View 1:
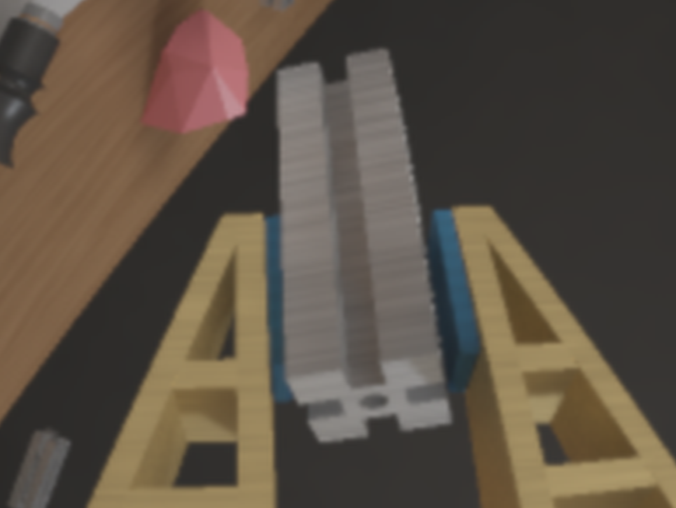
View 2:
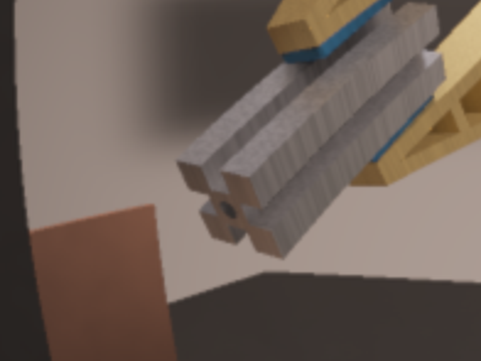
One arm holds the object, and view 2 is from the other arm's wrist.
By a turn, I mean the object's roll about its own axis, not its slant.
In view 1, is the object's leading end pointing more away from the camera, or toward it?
away
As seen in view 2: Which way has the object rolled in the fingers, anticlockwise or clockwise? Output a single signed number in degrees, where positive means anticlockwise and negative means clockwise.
-14
